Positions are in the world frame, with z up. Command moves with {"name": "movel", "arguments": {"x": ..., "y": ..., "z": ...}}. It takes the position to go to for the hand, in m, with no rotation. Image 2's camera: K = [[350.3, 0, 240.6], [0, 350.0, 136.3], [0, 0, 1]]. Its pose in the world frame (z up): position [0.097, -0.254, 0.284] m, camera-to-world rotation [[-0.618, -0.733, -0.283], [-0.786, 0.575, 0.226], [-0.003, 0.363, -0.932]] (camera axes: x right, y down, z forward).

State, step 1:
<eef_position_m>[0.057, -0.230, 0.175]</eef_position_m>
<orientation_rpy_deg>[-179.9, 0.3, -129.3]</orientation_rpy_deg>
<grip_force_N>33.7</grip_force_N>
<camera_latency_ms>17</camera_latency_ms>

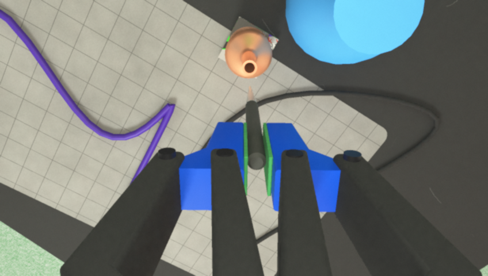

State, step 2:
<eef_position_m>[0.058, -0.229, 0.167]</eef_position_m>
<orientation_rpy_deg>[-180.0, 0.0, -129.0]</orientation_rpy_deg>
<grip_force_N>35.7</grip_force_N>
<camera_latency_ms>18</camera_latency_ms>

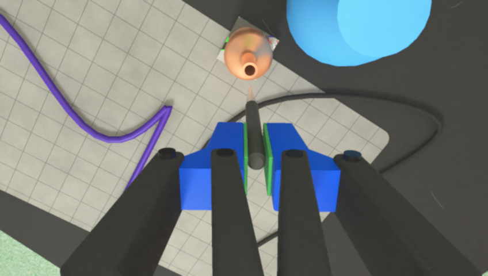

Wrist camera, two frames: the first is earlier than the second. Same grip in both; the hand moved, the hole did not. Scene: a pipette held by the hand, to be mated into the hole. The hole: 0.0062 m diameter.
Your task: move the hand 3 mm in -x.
{"name": "movel", "arguments": {"x": 0.055, "y": -0.229, "z": 0.167}}
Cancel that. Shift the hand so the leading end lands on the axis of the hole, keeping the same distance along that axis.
{"name": "movel", "arguments": {"x": 0.065, "y": -0.235, "z": 0.167}}
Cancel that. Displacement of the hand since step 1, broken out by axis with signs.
[0.001, 0.001, -0.008]
